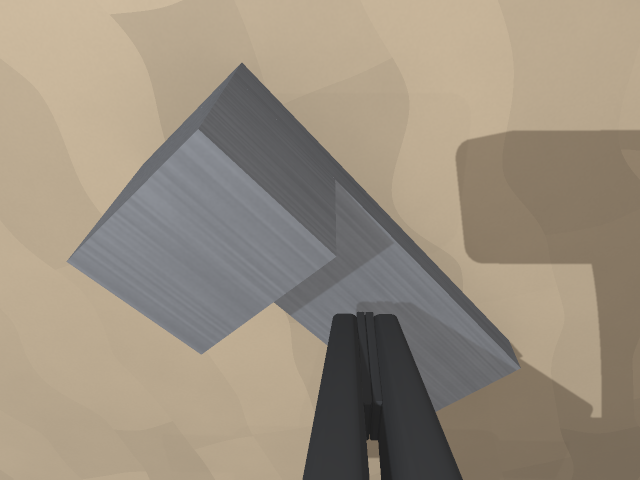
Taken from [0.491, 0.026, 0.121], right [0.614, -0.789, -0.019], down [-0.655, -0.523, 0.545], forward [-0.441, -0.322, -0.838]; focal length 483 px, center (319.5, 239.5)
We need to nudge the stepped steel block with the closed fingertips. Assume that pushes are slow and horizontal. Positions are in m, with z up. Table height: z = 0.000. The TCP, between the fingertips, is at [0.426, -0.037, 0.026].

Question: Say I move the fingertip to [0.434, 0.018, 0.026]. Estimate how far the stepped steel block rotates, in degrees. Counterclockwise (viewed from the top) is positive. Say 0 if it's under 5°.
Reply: 0
